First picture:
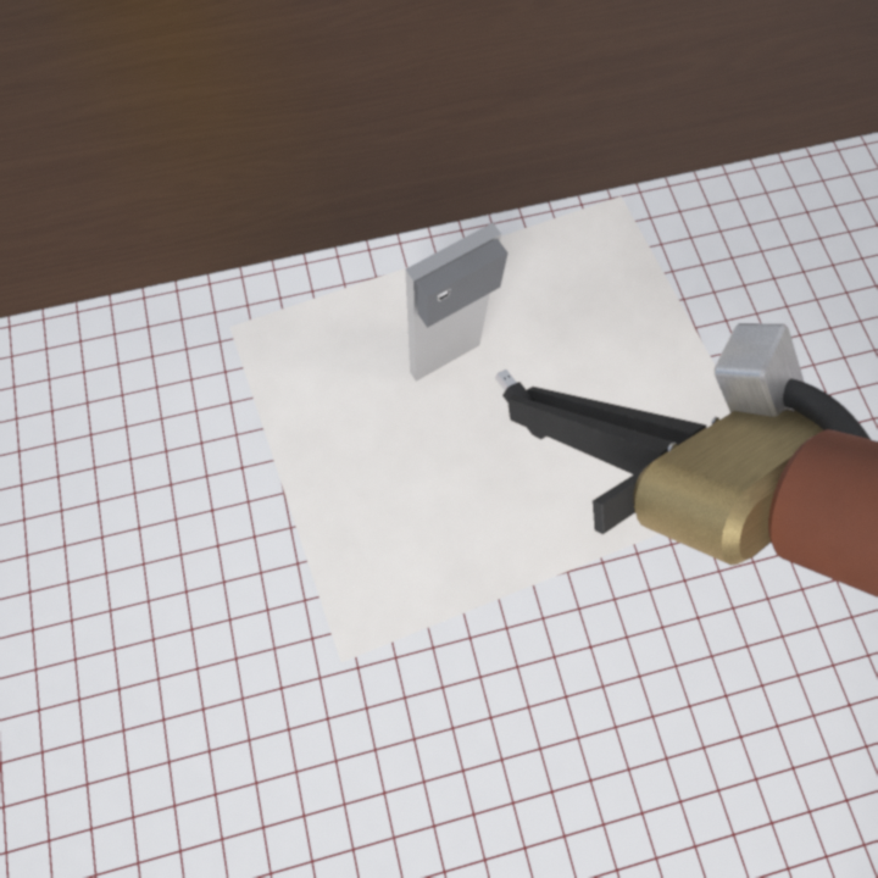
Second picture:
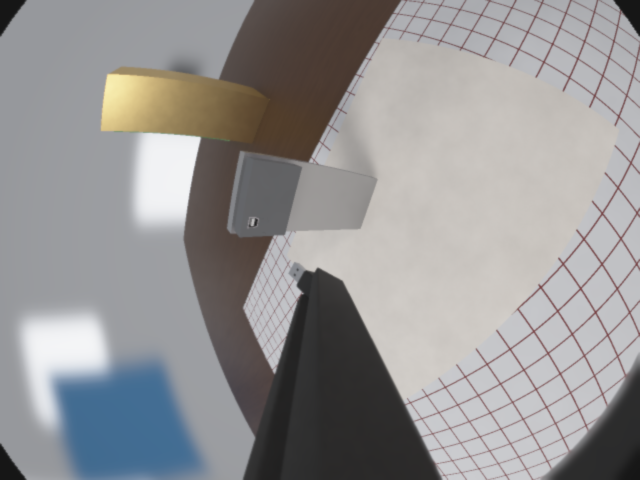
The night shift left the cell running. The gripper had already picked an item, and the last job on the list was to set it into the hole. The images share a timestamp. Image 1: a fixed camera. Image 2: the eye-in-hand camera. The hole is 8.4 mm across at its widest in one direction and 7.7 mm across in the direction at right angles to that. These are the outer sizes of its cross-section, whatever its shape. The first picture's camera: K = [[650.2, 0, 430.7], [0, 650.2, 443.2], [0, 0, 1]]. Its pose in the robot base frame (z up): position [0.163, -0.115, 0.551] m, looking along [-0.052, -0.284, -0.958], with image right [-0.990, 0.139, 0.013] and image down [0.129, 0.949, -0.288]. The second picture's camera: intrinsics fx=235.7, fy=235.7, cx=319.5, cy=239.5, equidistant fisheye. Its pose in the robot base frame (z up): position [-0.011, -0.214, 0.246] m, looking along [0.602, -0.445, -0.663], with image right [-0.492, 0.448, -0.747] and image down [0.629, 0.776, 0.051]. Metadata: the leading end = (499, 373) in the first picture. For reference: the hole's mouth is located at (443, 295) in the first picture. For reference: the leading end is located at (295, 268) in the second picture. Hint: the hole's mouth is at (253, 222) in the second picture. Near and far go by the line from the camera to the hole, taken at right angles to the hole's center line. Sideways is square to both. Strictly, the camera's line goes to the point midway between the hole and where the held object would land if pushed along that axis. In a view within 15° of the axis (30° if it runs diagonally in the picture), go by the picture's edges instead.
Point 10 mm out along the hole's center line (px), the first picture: (451, 306)
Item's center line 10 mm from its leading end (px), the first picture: (508, 385)
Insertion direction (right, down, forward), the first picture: [-0.53, -0.82, 0.24]
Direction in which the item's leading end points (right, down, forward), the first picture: [-0.56, -0.79, 0.26]
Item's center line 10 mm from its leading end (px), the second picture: (304, 277)
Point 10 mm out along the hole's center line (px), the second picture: (258, 227)
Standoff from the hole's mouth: 67.7 mm
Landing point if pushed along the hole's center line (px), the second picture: (250, 222)
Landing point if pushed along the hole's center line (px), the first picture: (443, 293)
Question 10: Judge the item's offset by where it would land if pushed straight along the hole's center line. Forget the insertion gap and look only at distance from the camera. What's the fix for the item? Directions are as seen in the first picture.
Move it away from the camera.
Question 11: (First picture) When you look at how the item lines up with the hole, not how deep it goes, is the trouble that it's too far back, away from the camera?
No
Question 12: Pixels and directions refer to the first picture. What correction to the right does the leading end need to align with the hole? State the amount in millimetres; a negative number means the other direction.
-0.7
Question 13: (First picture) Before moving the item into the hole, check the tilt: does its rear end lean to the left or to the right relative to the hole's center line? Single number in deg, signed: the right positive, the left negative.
+2
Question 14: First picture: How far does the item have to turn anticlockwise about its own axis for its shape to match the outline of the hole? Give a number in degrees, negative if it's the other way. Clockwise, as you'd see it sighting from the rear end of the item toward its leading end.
+19
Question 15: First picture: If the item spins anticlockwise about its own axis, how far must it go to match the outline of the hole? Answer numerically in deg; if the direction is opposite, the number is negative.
+19
